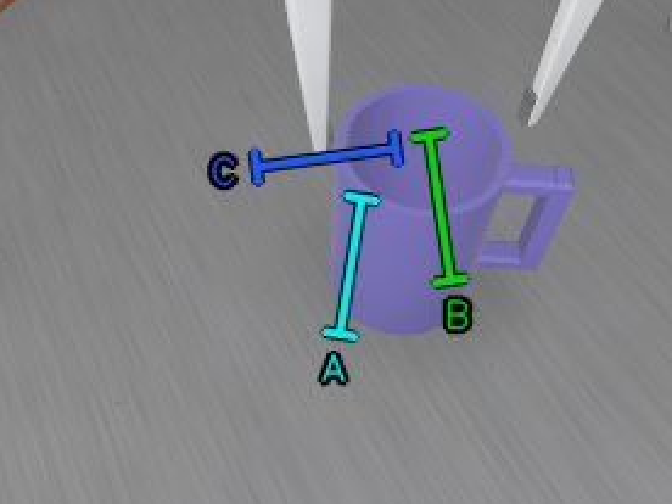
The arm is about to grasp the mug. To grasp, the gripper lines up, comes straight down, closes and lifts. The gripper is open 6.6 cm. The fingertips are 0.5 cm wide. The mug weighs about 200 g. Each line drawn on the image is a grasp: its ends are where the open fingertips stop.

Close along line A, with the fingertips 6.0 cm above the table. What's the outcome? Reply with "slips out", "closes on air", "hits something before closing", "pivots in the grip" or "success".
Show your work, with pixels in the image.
Open fingertips: (339, 334) and (361, 198)
Way in: clear.
The fingers overlap it by 3.5 cm from their tips.
Width at the pads: 0.5 cm
Once gripped, the pads press on it head-on.
Weight: about 200 g
Center of mass: (422, 225), 3.7 cm horizontally from the middle of where it's gripped
The pads can hold that.
Answer: success
